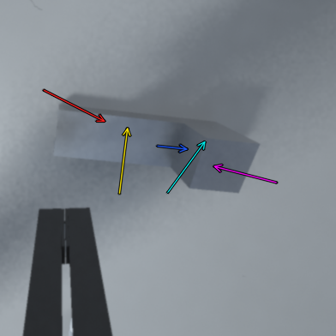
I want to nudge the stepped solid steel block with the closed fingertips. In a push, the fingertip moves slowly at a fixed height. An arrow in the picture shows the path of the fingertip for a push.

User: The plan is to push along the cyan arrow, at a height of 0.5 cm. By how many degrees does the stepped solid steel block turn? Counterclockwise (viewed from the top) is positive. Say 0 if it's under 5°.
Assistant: 23
